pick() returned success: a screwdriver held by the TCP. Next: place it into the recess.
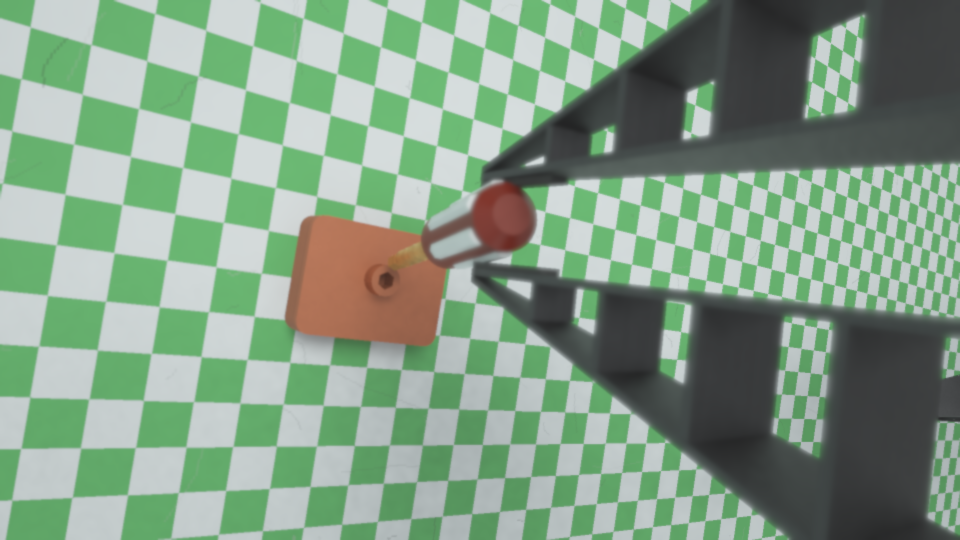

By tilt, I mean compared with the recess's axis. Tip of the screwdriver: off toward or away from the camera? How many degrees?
Away, 13°
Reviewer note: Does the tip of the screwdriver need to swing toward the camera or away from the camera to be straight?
The tip needs to swing 13° toward the camera.
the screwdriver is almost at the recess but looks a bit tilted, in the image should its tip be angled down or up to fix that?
its tip should be angled up.
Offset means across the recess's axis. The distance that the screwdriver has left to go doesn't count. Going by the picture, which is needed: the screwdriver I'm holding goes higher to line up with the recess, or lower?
lower
